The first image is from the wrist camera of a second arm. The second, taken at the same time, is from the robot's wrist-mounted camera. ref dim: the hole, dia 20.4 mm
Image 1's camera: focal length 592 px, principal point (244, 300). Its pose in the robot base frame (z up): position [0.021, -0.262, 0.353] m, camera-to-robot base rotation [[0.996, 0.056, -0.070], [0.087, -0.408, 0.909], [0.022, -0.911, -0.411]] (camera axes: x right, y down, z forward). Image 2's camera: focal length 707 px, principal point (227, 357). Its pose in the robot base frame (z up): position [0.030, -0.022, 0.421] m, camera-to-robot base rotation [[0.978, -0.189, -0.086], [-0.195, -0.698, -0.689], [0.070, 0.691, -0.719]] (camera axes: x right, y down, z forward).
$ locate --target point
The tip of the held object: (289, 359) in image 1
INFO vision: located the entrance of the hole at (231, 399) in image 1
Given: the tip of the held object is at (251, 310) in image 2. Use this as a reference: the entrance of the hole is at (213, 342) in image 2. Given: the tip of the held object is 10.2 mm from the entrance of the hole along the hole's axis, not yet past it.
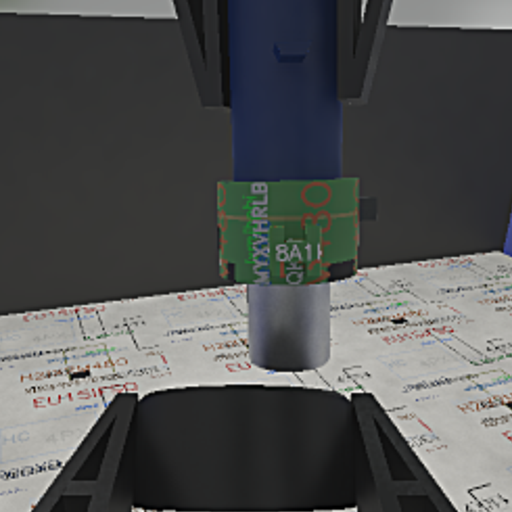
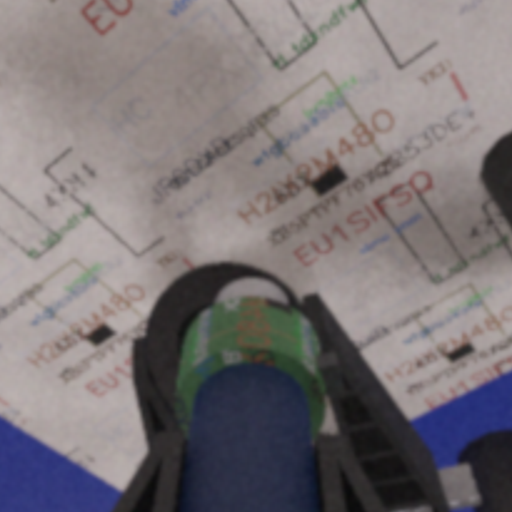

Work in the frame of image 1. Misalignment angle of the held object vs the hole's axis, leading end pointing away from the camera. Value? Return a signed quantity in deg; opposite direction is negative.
29
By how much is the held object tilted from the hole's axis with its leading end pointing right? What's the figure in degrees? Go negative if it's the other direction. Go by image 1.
1
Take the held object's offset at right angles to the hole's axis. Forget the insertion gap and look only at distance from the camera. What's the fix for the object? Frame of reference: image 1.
Move it toward the camera.
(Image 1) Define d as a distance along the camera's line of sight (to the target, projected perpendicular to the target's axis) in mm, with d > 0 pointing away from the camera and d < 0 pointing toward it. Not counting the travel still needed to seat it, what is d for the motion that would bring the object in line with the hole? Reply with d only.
-6.2
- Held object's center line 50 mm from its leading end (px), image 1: (286, 141)
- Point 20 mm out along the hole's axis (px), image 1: (232, 313)
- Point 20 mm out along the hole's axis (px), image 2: (199, 347)
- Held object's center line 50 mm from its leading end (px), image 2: (250, 436)
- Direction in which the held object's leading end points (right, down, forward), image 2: [0.03, -0.55, 0.83]
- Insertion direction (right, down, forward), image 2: [0.14, -0.09, 0.99]
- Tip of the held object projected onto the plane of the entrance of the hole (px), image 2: (255, 309)
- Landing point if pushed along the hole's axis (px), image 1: (290, 402)
